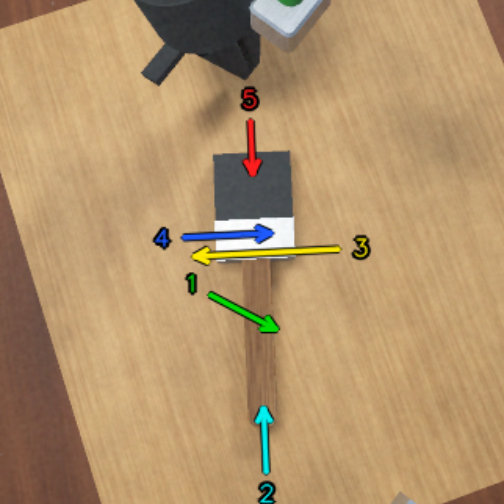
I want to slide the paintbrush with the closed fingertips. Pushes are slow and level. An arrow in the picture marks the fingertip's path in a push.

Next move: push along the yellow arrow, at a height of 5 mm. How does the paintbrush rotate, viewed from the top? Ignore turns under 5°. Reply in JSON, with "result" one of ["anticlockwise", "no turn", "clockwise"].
{"result": "anticlockwise"}
